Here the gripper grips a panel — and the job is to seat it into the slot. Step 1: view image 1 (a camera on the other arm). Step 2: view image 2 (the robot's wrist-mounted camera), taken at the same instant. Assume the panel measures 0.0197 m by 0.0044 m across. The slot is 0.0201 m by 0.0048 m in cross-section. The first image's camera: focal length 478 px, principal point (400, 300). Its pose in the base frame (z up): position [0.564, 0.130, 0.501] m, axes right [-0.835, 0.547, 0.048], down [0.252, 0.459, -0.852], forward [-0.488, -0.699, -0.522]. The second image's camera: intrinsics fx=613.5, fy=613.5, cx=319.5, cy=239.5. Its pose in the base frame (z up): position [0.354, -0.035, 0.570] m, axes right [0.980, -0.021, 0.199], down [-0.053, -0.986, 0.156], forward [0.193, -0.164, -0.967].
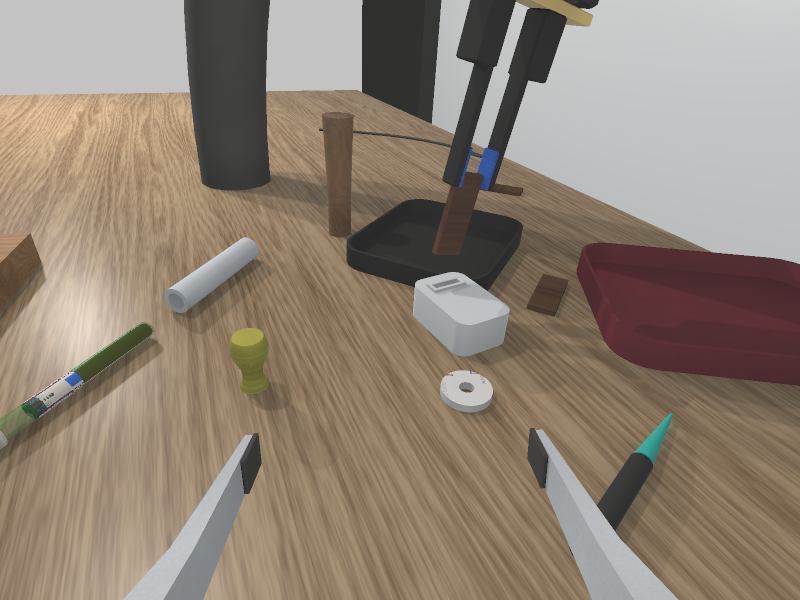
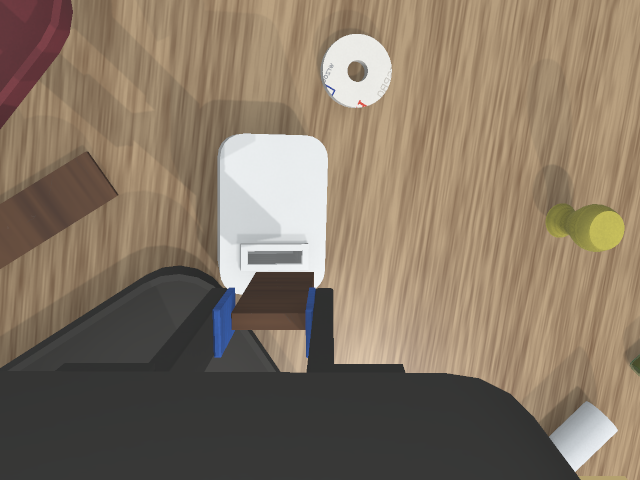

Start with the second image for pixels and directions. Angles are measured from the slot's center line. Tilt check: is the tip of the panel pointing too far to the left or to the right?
right

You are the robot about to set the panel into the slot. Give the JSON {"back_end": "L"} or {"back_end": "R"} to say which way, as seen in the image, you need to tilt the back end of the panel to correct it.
{"back_end": "R"}

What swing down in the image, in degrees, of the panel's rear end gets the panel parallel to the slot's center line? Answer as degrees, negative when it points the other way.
+0.5

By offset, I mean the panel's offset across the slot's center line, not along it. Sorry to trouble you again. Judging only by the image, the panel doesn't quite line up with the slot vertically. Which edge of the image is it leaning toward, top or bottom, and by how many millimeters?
Bottom, 3.4 mm

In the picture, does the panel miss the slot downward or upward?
It misses downward in the picture.
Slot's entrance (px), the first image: (446, 282)
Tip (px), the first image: (445, 253)
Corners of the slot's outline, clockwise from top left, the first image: (432, 284), (456, 278), (461, 281), (436, 287)
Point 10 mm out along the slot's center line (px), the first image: (448, 269)
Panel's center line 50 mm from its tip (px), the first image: (468, 176)
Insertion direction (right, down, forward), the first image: [-0.05, 0.85, 0.52]
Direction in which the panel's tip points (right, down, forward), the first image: [-0.24, 0.88, 0.41]
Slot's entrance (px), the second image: (275, 257)
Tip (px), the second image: (285, 278)
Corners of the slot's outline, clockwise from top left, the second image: (248, 251), (301, 250), (301, 263), (247, 264)
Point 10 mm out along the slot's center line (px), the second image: (278, 262)
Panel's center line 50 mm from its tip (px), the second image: (270, 318)
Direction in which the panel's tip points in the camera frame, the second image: [0.02, -0.15, 0.99]
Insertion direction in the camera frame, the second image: [-0.20, -0.16, 0.97]
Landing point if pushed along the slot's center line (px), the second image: (277, 266)
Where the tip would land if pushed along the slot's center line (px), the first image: (442, 280)

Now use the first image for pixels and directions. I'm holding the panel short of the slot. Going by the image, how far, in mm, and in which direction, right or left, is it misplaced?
2.8 mm, left

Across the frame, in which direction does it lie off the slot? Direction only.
left
